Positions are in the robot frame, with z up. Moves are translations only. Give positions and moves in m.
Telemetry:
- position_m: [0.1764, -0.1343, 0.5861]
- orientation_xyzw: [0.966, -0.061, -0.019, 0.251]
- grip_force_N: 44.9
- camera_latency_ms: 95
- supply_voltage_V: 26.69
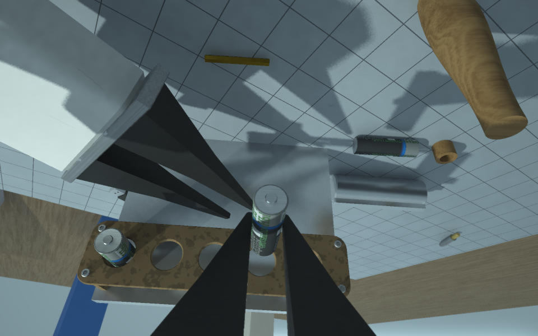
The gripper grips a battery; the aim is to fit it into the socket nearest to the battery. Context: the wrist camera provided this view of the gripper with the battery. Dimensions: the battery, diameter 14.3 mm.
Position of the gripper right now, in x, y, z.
[0.1764, -0.1343, 0.5861]
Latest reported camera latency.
95 ms
